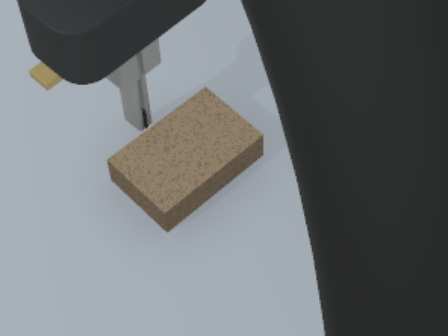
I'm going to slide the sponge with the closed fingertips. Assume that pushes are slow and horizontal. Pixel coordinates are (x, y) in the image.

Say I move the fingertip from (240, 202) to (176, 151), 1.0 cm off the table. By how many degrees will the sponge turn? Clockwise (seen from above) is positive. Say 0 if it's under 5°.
0
